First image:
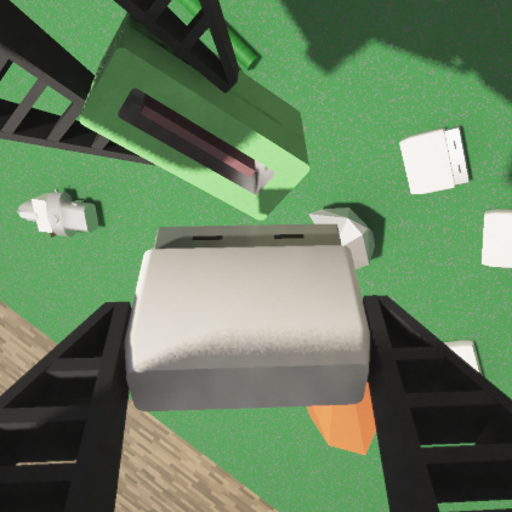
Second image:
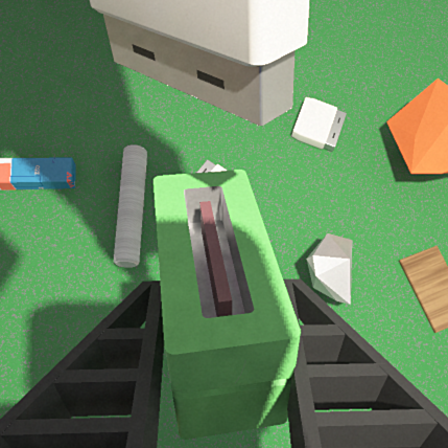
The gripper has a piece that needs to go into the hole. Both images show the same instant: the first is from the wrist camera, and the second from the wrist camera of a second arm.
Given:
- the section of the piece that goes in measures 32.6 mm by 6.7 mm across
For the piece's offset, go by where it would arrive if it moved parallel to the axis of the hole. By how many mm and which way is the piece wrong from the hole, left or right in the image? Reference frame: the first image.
9.7 mm right
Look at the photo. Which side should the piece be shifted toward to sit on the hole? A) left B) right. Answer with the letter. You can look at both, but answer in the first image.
A
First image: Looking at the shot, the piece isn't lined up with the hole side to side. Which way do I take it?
Left
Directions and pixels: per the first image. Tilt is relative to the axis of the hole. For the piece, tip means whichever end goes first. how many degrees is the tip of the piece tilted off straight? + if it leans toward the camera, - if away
-4.8°
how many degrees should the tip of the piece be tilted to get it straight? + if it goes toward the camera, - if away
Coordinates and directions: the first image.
+4.8°
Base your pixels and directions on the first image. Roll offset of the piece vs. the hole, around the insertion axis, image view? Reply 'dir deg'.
ccw 36.8
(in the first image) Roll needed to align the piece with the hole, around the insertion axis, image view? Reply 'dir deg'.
cw 36.8
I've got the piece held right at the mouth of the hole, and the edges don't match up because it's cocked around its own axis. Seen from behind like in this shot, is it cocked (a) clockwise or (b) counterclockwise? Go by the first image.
b
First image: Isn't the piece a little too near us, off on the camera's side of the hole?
No
